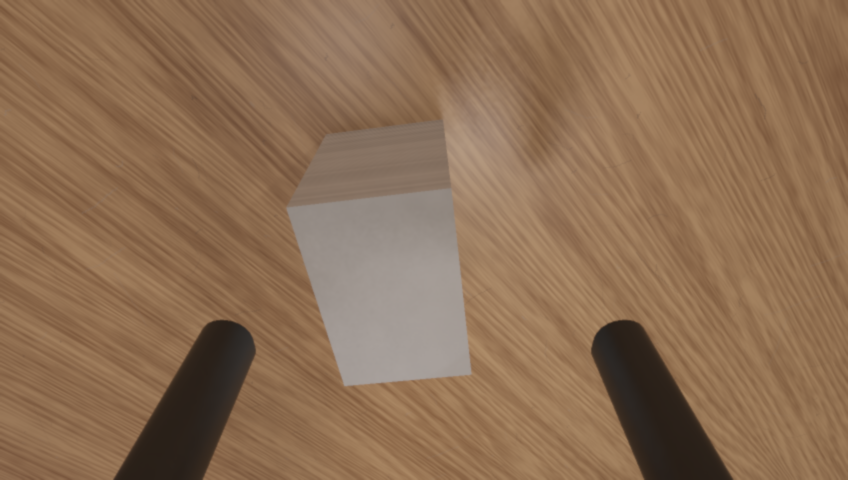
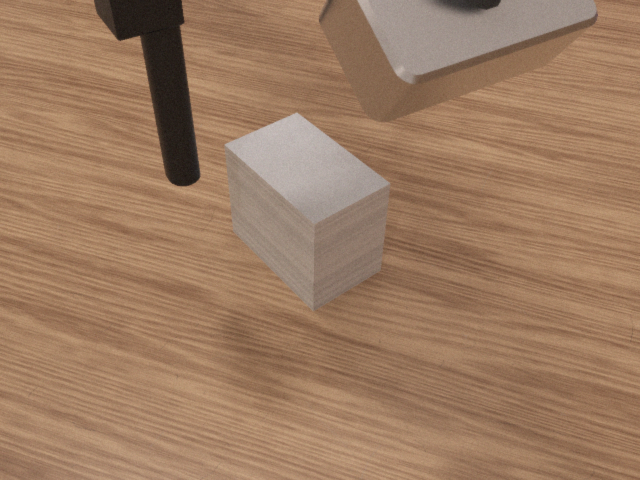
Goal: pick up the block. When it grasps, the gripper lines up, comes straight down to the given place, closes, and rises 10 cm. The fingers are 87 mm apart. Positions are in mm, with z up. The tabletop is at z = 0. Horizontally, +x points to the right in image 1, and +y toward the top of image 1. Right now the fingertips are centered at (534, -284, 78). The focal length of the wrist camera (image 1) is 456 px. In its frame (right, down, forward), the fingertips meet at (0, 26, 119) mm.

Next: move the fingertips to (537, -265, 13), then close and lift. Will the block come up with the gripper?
Yes

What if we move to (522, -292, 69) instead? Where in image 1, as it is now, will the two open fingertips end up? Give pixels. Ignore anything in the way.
(228, 334) and (531, 334)

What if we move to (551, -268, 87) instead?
(307, 314) and (692, 314)
